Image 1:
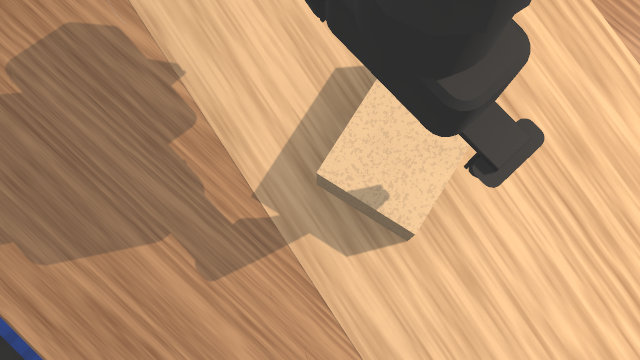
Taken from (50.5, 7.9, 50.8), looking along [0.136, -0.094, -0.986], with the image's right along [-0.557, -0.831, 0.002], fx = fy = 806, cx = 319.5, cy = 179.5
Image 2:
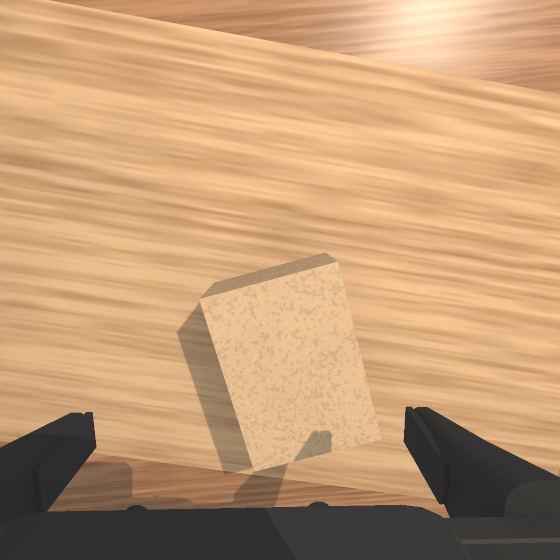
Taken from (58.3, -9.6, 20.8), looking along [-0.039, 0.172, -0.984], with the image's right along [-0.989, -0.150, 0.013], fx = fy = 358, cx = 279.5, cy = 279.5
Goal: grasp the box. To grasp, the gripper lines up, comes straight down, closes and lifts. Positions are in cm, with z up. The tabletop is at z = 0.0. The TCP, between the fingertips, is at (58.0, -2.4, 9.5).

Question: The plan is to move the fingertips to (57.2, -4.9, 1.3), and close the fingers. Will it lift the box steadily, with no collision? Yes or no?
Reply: Yes

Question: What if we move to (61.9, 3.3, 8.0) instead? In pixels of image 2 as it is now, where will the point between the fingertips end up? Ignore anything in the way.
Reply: (140, 518)

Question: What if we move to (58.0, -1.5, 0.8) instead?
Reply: (258, 354)

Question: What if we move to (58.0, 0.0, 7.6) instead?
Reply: (247, 452)

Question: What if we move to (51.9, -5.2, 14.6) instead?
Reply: (557, 486)

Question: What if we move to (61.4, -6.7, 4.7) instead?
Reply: (196, 270)

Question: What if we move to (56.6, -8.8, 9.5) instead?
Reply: (324, 251)

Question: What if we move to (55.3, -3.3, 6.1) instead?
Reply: (320, 370)

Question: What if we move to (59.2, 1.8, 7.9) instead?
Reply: (210, 492)
